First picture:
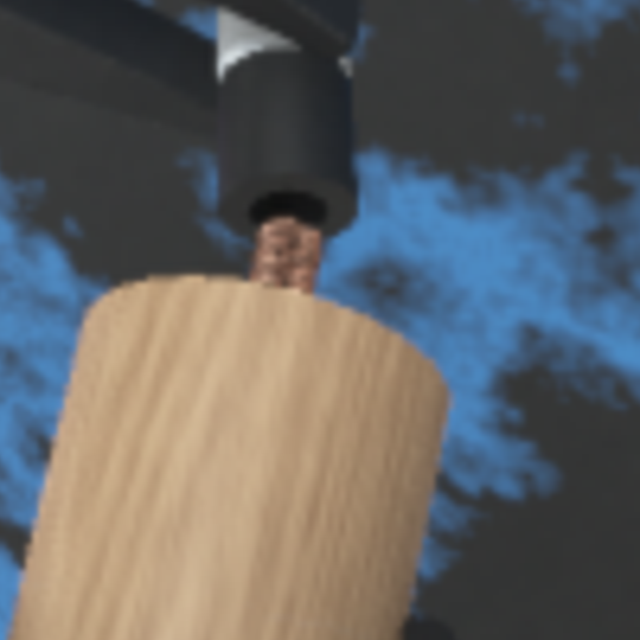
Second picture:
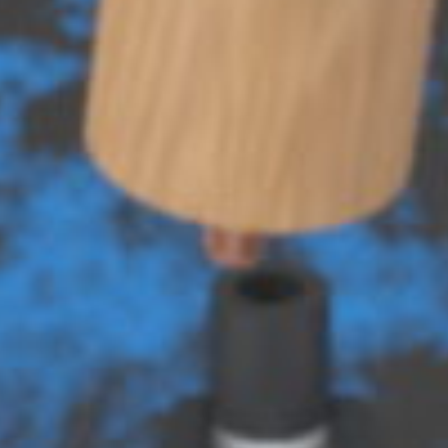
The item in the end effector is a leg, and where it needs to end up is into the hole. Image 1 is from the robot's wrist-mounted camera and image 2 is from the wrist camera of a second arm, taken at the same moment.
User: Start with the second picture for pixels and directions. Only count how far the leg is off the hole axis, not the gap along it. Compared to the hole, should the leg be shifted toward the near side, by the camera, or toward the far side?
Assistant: Toward the far side, 1.9 mm.

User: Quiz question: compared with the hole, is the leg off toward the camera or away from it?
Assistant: Toward it

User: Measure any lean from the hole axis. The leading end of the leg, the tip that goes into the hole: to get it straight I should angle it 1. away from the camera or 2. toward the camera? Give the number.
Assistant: 2

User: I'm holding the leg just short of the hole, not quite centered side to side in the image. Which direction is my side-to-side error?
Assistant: Leftward.

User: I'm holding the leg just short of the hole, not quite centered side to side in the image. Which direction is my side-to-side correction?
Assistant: Rightward.

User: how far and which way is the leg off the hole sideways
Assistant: 3.8 mm left

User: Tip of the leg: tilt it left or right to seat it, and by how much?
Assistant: Right by 7.0°

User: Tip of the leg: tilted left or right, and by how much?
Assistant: Left by 7.0°
